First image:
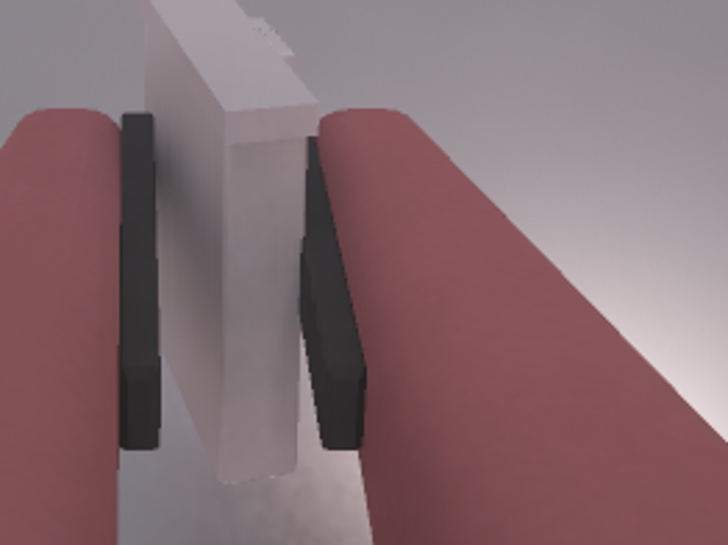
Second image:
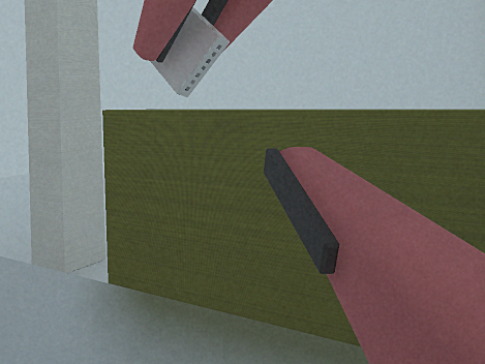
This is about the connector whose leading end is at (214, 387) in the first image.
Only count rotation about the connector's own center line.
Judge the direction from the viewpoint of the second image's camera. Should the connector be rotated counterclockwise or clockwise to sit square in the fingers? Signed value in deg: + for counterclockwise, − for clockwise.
+13
